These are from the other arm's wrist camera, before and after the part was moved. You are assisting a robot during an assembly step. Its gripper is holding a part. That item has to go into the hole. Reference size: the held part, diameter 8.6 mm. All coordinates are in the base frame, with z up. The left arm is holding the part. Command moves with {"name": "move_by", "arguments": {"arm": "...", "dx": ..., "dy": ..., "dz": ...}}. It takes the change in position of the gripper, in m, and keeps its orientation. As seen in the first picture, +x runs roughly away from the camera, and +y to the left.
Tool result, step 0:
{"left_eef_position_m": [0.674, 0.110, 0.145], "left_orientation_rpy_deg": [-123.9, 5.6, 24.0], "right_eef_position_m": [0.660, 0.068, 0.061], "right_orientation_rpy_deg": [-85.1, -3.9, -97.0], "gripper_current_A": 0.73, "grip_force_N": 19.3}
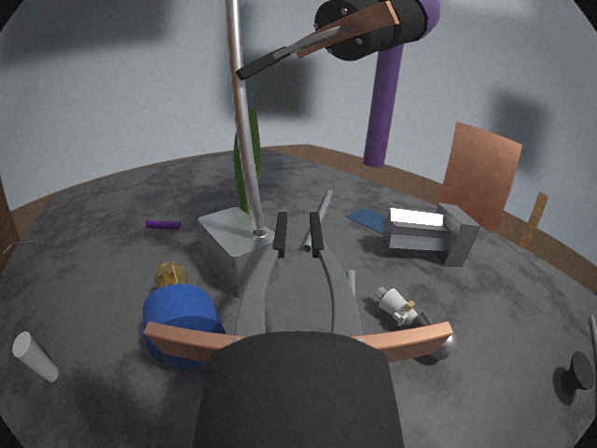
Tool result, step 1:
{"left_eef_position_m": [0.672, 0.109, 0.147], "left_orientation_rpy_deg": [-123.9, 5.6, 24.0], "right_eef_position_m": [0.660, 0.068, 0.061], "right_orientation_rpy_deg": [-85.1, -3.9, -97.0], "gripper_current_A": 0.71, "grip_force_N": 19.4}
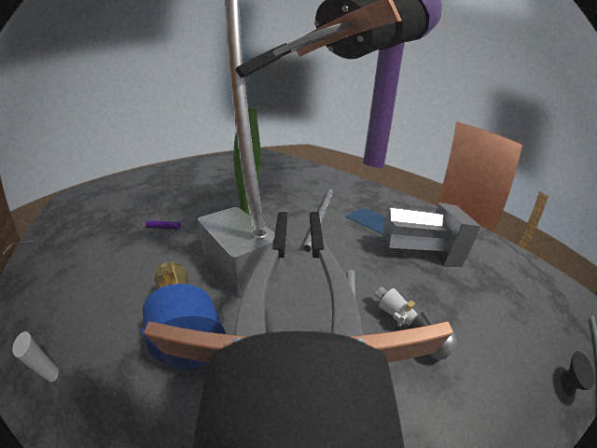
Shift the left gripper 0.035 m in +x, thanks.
{"name": "move_by", "arguments": {"arm": "left", "dx": 0.035, "dy": 0.000, "dz": 0.000}}
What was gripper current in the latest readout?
0.71 A
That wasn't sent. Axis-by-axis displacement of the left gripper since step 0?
[-0.002, -0.001, 0.002]
